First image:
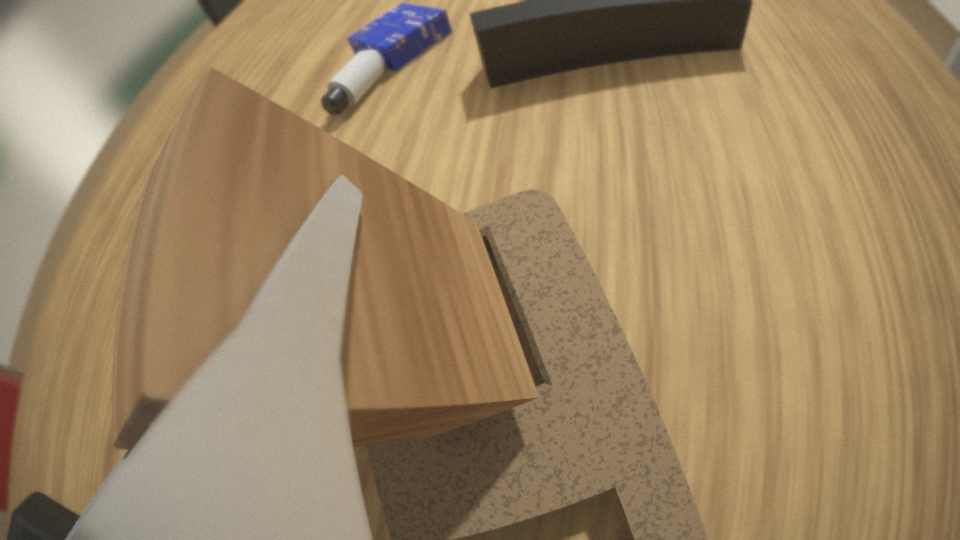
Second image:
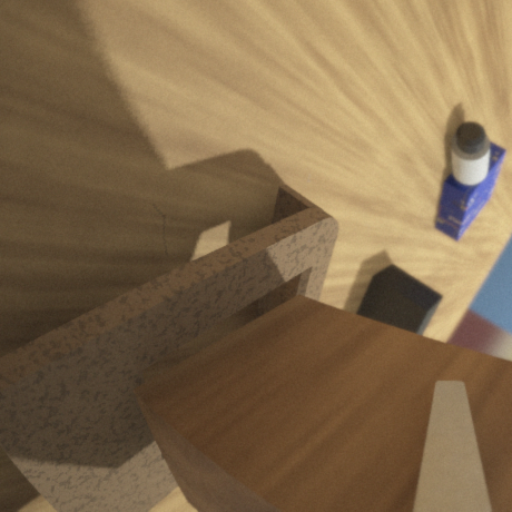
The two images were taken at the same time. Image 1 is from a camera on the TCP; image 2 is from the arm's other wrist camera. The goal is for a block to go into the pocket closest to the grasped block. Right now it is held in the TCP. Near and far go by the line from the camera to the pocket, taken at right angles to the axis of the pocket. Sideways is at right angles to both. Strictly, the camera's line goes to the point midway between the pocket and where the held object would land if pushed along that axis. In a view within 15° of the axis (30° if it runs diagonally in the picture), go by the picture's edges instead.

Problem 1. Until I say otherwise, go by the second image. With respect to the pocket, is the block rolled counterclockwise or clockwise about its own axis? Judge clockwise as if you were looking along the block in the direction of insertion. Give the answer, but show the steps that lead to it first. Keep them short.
Across its tip, its midline runs from (161, 450) to (304, 351)
Matched to the pocket, that would run from (162, 452) to (304, 349)
So it's rolled about 2° clockwise
Answer: clockwise
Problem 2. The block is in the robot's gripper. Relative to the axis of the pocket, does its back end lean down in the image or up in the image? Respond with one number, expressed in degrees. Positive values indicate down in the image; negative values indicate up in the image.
-8
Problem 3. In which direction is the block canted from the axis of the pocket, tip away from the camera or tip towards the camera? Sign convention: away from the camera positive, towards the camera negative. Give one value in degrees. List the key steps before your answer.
If it were straight, the block would be seen about 69° from end-on
It's seen about 48° from end-on
Its back end leans 69 - 48 = 21° towards the camera, so its tip points away from the camera
Answer: +21
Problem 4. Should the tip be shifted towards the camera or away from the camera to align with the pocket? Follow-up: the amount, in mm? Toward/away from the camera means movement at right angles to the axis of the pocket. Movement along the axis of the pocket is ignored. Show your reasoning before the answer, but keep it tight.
The second image: tip at (239, 397), pocket at (232, 365)
The first image: tip at (451, 331), pocket at (453, 323)
Let g be the gap along the axis, d the offset away from the second image's camera, and s the offset downward in the second image
s ≈ 5.6 mm
In the second image it looks 7.0 mm out along the axis: 0.91 g + 0.41 d - 0.01 s = 7.0
In the first image it looks -2.1 mm across the axis (right is positive): 0.99 d + 0.12 s = -2.1
Solving: g = 9.0 mm, d = -2.8 mm
Answer: away, 2.8 mm
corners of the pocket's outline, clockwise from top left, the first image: (381, 273), (485, 232), (544, 382), (417, 425)
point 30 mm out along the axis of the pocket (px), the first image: (424, 286)
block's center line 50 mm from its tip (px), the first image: (313, 302)
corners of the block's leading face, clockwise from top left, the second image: (134, 389), (296, 296), (312, 398), (187, 498)
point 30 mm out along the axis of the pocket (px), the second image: (311, 432)
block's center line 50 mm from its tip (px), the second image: (394, 480)
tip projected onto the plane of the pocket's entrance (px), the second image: (217, 376)
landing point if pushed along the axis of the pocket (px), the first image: (458, 339)
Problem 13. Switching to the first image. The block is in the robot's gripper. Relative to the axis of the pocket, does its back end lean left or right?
left
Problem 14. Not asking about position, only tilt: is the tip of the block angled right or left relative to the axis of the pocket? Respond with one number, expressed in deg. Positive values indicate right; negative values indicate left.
+21
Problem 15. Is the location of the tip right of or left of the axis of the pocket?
right
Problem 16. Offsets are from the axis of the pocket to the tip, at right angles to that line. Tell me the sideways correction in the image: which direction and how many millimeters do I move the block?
Left, 2.0 mm
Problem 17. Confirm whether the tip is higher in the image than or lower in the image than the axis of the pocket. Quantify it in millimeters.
lower, 5.9 mm
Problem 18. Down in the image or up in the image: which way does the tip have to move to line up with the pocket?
up
